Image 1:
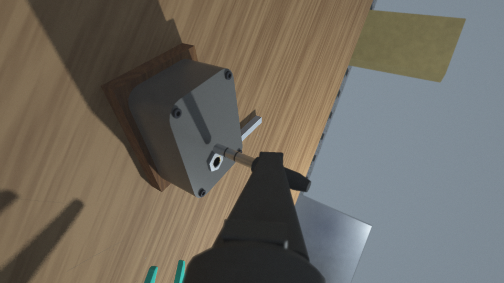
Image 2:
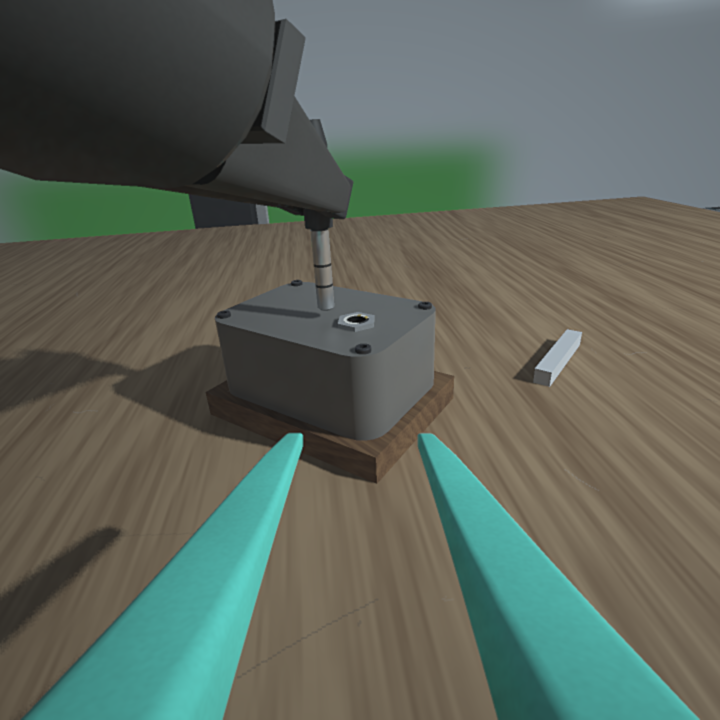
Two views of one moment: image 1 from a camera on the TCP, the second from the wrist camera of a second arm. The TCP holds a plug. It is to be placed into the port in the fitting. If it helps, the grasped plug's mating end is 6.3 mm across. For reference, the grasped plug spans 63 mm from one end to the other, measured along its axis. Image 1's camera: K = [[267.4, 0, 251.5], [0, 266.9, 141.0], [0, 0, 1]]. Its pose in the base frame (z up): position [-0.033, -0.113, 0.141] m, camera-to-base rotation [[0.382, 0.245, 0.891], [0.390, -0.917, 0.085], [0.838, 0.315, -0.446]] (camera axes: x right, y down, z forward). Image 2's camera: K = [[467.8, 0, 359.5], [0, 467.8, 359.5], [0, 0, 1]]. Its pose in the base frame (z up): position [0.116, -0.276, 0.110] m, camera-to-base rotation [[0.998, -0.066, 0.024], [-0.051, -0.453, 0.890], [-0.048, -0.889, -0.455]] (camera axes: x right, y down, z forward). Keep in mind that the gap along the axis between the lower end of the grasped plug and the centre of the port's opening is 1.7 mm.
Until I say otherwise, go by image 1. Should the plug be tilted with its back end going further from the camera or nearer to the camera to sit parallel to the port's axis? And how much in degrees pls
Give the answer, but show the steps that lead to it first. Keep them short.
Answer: If it were straight, the plug would be seen about 57° from end-on
It's seen about 57° from end-on
Its back end leans 57 - 57 = 0°
Answer: 0°

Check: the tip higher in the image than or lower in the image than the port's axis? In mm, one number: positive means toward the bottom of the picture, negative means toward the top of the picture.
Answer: -7.9

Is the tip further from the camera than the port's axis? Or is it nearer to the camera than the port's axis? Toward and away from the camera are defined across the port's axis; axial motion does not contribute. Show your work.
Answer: Image 1: tip at [215, 147], port at [216, 161]
Image 2: tip at [326, 308], port at [356, 319]
Let g be the gap along the axis, d the offset away from image 1's camera, and s the offset downward in image 1
s ≈ -7.9 mm
In image 1 it looks -4.4 mm out along the axis: 0.85 g + 0.53 d + 0.01 s = -4.4
In image 2 it looks -11.0 mm across the axis (right is positive): 1.0 d + 0.01 s = -11.0
Solving: g = 1.7 mm, d = -10.9 mm
Answer: nearer
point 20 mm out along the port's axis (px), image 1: [241, 172]
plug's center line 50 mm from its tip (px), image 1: [286, 177]
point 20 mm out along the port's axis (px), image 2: [353, 264]
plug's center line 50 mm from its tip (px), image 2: [313, 164]
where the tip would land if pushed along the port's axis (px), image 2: [326, 313]
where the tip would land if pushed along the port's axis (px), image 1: [213, 146]

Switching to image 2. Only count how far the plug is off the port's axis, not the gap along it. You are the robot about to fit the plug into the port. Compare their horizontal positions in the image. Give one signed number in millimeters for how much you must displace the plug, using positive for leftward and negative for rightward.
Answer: -10.7 mm
